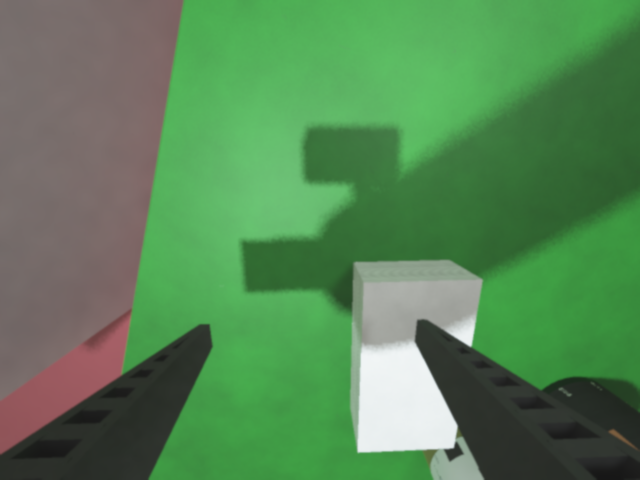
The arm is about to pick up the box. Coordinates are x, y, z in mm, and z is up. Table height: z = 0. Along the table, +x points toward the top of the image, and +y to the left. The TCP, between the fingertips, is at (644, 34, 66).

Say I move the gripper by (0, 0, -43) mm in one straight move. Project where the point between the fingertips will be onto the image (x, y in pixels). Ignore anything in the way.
(314, 286)

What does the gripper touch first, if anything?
The box

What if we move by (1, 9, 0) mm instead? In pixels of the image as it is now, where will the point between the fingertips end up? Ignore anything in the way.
(293, 330)

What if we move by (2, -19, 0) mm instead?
(361, 327)

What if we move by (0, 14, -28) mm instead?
(286, 299)

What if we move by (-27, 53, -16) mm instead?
(207, 362)

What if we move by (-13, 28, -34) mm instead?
(265, 314)

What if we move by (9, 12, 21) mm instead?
(276, 353)

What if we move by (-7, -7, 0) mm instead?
(331, 346)

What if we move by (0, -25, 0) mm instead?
(374, 331)
